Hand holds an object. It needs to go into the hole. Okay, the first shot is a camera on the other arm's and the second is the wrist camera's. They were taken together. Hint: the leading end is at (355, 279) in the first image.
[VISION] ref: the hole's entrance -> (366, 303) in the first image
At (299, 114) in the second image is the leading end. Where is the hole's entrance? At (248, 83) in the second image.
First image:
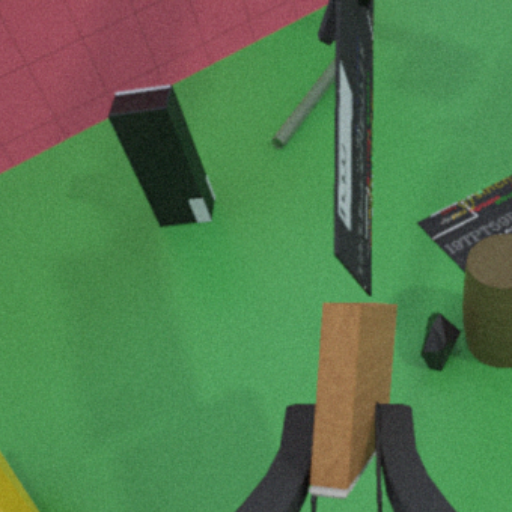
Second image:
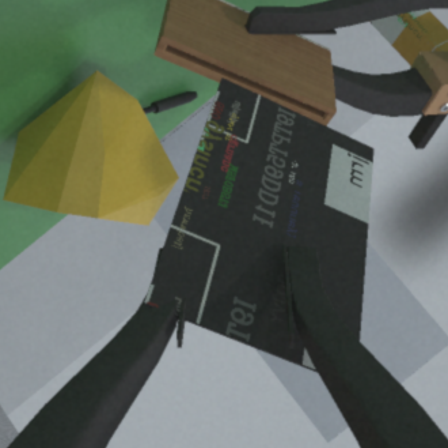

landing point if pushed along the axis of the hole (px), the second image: (298, 104)
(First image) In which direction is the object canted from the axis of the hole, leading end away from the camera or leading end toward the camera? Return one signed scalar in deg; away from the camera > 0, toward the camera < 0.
-8
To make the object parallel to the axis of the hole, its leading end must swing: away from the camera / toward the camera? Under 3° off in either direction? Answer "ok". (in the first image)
away
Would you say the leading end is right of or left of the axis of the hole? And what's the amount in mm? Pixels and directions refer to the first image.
left, 3 mm
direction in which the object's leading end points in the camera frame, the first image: [-0.01, 1.00, -0.04]
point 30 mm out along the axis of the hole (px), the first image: (376, 170)
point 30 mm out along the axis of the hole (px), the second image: (244, 145)
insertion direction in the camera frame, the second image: [0.03, -0.71, 0.70]
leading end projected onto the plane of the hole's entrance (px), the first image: (354, 304)
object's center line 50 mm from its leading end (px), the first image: (357, 38)
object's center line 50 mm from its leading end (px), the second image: (276, 231)
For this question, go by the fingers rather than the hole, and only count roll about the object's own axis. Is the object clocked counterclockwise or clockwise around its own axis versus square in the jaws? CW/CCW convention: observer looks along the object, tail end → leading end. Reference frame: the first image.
clockwise
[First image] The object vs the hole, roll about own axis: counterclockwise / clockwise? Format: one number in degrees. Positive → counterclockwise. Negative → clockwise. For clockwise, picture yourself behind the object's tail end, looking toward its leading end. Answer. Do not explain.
2
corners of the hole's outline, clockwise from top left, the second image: (167, 46), (325, 113), (322, 118), (165, 52)
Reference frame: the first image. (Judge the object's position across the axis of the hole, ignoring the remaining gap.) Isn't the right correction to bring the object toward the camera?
No
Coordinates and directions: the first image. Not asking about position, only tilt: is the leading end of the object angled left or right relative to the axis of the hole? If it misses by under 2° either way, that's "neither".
right
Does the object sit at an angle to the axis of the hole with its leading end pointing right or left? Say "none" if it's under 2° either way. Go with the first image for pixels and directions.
right
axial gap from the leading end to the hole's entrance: 5 mm
